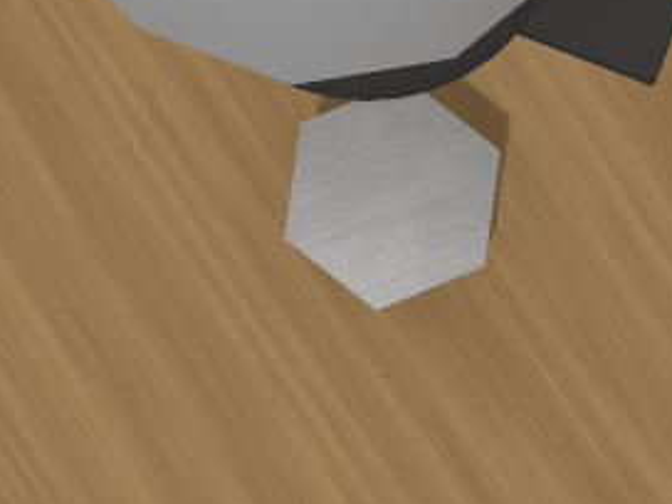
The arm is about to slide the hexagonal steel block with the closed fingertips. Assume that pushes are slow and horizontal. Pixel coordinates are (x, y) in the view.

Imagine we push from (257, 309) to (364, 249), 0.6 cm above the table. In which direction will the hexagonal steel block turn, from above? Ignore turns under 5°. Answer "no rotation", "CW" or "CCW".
CCW

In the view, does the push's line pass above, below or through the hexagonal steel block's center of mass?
Below it

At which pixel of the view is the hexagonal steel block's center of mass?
(395, 194)

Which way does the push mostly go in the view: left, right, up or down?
right
